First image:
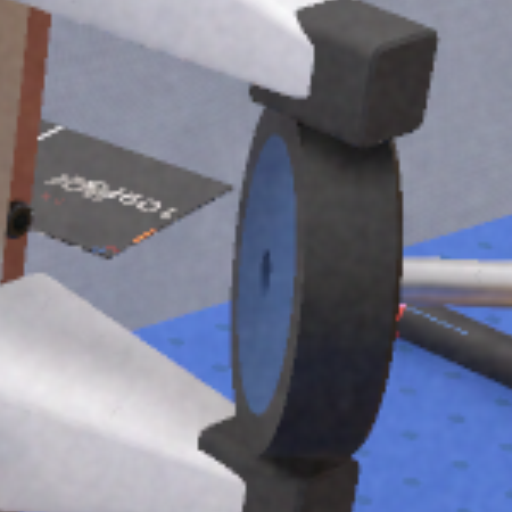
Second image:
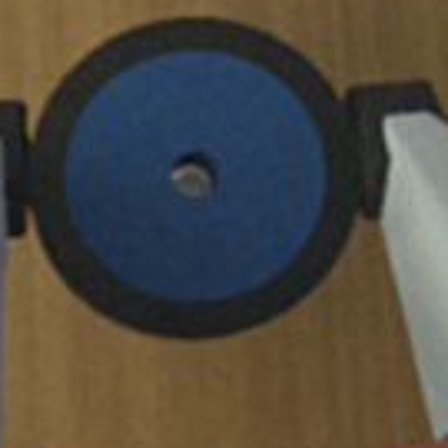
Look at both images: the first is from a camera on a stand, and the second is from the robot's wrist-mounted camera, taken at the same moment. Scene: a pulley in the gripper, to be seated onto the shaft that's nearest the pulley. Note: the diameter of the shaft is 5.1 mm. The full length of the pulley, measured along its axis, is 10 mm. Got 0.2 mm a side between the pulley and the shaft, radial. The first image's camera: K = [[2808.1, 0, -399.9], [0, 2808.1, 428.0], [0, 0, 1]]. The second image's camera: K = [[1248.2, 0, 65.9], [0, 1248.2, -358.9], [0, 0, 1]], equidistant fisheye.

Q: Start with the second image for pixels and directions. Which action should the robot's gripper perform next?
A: It's lined up and straight, so push it straight on.
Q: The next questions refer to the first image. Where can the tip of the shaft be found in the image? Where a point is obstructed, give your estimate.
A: [376, 279]
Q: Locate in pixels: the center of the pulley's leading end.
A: [359, 279]
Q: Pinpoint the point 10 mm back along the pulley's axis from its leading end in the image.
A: [265, 275]
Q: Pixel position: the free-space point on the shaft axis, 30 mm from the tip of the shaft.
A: [96, 266]
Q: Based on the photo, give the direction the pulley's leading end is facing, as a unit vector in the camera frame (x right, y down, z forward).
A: [1.00, 0.05, -0.04]
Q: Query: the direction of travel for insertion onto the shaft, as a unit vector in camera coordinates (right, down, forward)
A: [1.00, 0.05, -0.04]
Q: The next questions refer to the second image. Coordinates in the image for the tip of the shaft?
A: [187, 190]
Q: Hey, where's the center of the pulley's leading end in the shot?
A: [189, 187]
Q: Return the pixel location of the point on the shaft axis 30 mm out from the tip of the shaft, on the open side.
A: [211, 145]
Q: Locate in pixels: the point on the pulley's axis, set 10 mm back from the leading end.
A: [196, 173]
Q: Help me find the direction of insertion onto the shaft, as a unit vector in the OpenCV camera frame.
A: [0.01, 0.56, 0.83]
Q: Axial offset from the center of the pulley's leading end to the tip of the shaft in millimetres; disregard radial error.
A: 2 mm
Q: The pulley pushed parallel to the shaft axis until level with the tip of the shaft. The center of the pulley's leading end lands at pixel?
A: [187, 189]
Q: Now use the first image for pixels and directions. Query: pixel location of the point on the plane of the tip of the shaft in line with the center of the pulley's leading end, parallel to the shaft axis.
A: [376, 280]
